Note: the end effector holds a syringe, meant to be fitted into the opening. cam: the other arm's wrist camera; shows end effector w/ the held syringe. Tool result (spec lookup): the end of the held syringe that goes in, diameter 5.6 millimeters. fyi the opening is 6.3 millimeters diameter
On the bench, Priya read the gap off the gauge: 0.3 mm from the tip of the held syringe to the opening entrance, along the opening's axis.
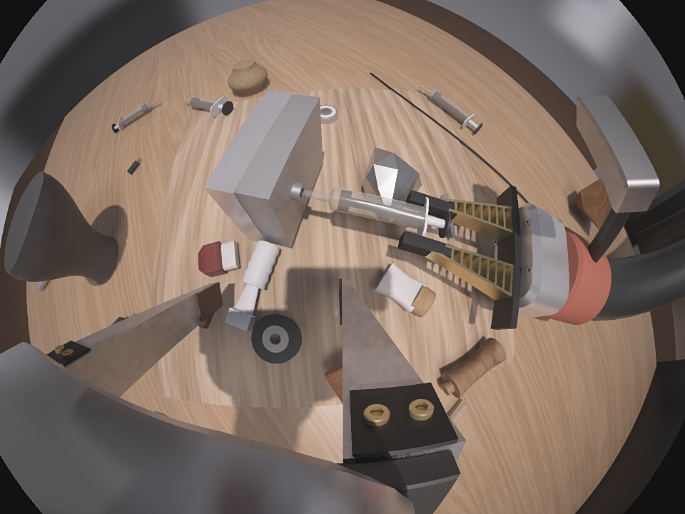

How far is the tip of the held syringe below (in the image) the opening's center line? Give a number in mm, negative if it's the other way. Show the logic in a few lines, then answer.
Tip at (304, 193), opening at (302, 192)
Gap along the axis ≈ 0.3 mm
Pushed straight in, it lands at (303, 193)
Its miss has a component of 0.2 px down in the image
Scale that way ≈ 1.59 px/mm
Offset = 0.2 / 1.59 = 0.1 mm
Answer: 0.1

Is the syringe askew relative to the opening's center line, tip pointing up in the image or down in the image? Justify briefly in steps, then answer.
Tip at (304, 193)
50 mm back along its center line: (382, 209)
If it were straight, that would be at (381, 212)
The difference has a component of 3.8 px up in the image
At about 1.61 px/mm, that's 3.8 / 1.61 = 2.4 mm
Its tail end leans asin(2.4 / 50) = 3° that way, so its tip points down in the image
Answer: Down

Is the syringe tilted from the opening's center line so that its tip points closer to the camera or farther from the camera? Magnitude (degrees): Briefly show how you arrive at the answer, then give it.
If it were straight, the syringe would be seen about 76° from end-on
It's seen about 75° from end-on
Its tail end leans 76 - 75 = 1° closer to the camera, so its tip points farther from the camera
Answer: Farther, 1°

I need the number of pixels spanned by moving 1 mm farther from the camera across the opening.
0.4

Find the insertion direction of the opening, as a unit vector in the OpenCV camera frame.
[-0.96, -0.26, 0.07]

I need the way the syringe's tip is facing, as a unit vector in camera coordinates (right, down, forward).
[-0.97, -0.22, 0.08]
